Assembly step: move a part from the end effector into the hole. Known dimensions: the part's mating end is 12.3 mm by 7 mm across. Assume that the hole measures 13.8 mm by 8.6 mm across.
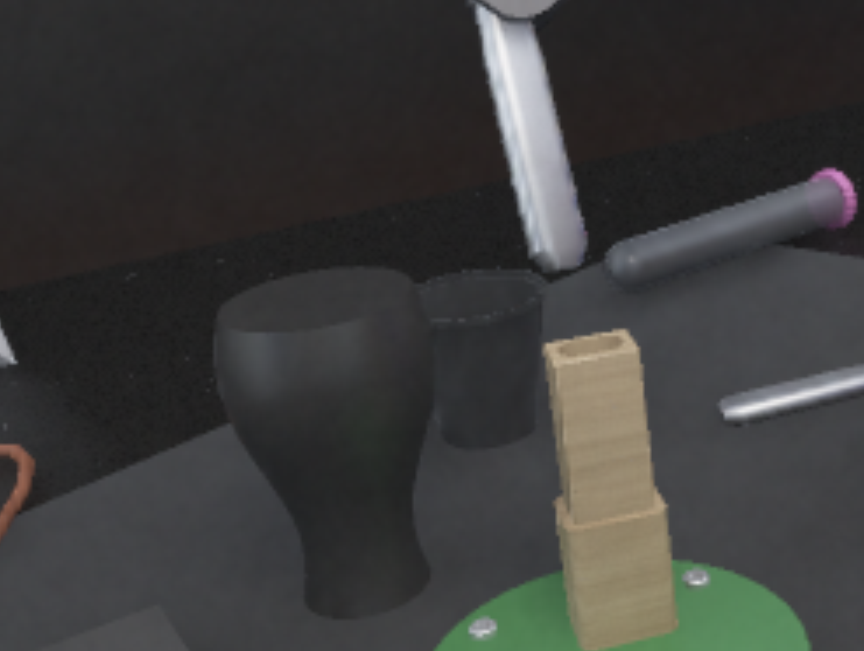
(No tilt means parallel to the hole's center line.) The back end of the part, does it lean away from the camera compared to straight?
Yes
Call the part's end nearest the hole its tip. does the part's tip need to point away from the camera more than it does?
yes
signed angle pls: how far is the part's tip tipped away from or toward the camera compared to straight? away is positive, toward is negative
-22°
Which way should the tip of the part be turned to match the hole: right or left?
Left
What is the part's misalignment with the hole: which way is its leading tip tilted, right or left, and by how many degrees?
Right, 7 degrees
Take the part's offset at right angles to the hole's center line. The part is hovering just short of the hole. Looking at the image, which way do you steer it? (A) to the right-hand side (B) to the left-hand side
A
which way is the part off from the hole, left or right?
left
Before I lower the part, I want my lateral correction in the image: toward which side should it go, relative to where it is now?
The right.
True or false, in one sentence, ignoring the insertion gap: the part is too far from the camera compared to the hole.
False, it is not too far from the camera.
